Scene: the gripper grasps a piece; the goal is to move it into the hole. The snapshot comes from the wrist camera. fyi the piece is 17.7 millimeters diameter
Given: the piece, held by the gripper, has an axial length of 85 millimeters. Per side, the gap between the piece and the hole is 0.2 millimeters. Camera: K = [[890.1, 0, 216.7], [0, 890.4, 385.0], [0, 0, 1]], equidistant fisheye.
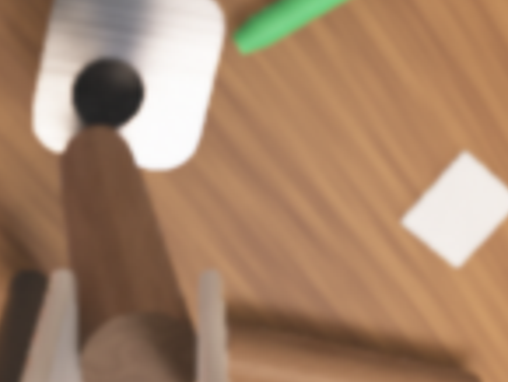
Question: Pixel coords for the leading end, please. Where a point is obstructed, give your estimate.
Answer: (97, 163)
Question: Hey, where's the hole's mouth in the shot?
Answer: (108, 94)
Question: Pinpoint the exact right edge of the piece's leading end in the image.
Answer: (136, 163)
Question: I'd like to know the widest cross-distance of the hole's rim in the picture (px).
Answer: 78 px
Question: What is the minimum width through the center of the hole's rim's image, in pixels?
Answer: 73 px
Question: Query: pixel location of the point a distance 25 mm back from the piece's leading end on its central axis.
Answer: (106, 205)
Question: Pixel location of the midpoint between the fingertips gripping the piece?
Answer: (138, 333)
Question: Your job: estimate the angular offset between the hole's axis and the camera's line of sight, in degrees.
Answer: 15°
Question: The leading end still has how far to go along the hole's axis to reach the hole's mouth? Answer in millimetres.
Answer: Unclear from this far: about 8 to 30 mm. A closer look would settle it.
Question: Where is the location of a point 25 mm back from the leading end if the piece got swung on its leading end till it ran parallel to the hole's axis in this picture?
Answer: (95, 205)
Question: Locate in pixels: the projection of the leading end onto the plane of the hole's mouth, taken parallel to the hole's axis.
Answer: (98, 147)
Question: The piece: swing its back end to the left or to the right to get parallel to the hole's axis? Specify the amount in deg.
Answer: left, 5°
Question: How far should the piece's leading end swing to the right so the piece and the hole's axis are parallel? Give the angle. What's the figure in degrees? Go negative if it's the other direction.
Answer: 5
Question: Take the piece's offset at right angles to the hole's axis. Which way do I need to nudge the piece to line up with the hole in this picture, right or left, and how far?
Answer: Right, 1.5 mm
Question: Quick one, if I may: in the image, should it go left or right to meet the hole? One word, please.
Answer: right
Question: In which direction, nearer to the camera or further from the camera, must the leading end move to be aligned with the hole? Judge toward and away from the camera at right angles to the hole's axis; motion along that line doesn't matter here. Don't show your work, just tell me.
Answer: nearer
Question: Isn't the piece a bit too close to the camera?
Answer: No
